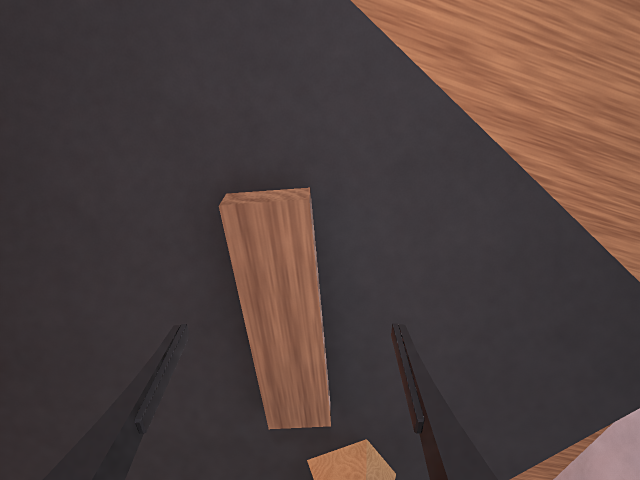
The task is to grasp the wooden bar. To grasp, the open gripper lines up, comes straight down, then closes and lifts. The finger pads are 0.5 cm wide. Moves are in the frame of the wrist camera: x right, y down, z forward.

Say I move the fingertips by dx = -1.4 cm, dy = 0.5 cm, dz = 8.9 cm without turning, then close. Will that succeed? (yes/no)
yes

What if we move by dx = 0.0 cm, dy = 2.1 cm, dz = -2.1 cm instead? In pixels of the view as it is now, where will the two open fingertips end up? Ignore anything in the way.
(160, 429) and (407, 428)

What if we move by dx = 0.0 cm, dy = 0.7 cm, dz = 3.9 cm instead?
(221, 324) and (373, 324)

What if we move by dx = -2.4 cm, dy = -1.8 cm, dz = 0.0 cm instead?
(113, 274) and (315, 273)
